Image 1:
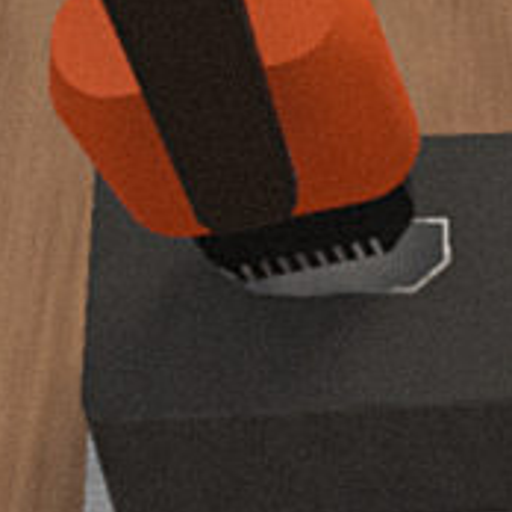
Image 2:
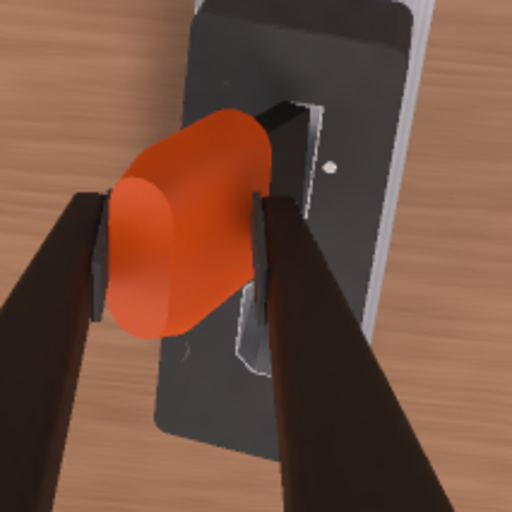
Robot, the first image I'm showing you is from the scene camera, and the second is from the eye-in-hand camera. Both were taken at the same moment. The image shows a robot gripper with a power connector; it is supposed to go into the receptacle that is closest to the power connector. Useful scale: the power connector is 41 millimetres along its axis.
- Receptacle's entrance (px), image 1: (336, 258)
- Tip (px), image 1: (311, 230)
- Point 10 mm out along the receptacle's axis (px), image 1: (325, 184)
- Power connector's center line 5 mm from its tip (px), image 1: (299, 208)
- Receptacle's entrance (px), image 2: (287, 158)
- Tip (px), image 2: (284, 161)
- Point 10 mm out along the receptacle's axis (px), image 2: (278, 191)
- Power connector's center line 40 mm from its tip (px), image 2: (141, 256)
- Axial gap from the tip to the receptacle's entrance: 4.2 mm
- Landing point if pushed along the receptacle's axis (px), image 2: (288, 147)
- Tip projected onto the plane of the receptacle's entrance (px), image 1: (315, 260)

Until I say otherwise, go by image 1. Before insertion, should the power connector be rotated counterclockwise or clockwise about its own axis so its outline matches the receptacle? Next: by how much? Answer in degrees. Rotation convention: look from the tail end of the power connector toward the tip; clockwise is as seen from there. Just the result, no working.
Clockwise, 5.5°

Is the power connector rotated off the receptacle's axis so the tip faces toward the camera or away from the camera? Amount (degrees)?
Away, 19.4°

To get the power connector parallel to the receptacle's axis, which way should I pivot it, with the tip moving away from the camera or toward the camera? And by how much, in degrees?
Toward, 19.4°

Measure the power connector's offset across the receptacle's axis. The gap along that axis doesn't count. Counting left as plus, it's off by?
2.0 mm

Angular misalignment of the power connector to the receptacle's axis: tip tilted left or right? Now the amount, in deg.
Right, 9.2°
